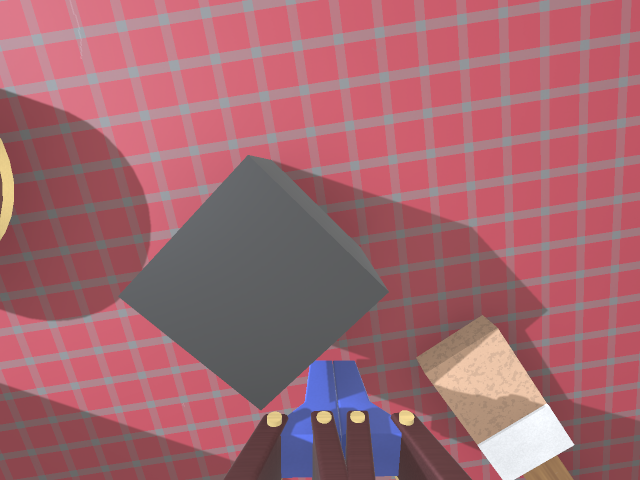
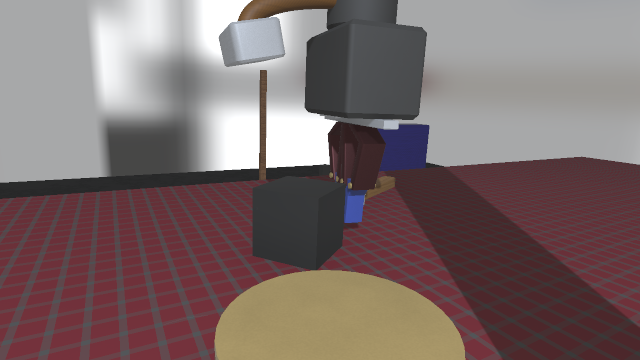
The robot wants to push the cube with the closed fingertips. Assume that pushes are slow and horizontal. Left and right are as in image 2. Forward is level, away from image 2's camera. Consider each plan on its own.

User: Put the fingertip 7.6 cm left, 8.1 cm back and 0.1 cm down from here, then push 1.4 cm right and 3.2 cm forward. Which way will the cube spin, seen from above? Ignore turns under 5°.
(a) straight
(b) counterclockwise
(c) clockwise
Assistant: c

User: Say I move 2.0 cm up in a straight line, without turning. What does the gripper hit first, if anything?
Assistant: Nothing

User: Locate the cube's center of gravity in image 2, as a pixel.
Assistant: (300, 218)

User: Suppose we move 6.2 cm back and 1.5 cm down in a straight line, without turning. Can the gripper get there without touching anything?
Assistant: No.

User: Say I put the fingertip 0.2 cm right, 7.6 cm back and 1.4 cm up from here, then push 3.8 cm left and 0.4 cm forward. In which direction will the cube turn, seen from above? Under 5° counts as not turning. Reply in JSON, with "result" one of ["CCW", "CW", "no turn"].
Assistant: {"result": "CW"}

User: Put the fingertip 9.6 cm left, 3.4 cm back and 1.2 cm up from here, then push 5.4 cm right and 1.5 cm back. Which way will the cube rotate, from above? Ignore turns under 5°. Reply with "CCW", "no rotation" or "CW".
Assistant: CCW

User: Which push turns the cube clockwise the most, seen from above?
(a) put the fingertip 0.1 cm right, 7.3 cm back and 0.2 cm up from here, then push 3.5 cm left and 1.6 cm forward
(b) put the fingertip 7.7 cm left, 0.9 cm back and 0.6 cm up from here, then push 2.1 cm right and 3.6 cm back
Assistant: (a)
